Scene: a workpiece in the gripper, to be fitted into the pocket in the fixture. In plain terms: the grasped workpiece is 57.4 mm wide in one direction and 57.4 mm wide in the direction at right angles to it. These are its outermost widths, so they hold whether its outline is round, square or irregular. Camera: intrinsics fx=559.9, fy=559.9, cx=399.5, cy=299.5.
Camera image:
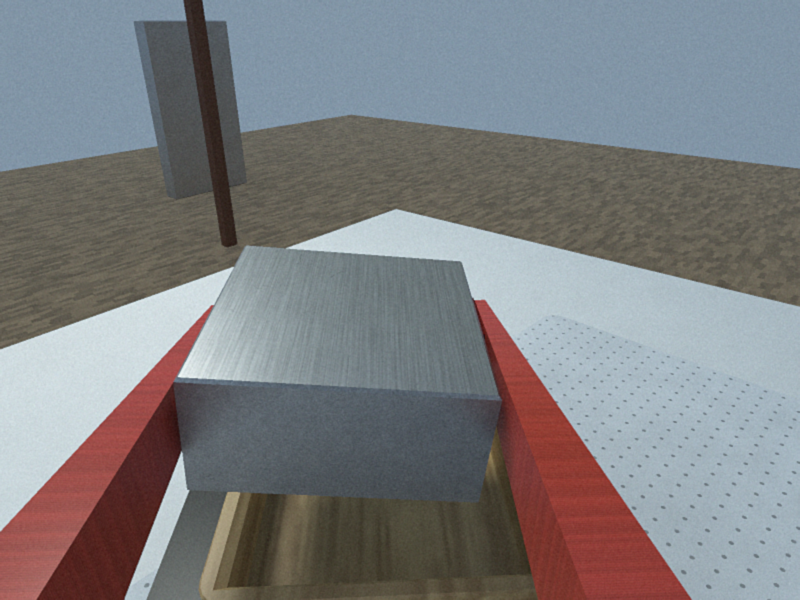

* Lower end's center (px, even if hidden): [343, 404]
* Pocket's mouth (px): [383, 462]
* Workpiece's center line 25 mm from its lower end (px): [348, 316]
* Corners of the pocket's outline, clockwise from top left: [275, 391], [486, 385], [544, 566], [225, 581]
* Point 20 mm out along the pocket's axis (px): [381, 396]
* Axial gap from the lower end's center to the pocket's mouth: 16 mm
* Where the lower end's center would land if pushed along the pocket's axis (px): [347, 455]
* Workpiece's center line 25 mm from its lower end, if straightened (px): [338, 313]

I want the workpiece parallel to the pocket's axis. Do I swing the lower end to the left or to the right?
Right

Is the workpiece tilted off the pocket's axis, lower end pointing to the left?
Yes

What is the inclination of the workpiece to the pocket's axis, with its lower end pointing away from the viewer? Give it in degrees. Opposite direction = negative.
3

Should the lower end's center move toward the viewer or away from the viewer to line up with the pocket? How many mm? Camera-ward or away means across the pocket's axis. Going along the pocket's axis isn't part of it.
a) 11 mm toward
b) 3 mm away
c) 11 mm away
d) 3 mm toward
d

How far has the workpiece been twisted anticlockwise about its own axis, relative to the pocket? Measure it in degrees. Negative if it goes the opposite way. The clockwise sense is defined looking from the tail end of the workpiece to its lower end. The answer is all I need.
-1

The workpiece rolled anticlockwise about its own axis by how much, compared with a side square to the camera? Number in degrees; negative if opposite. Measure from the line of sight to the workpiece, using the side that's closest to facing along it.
-1

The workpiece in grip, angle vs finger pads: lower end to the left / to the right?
Left
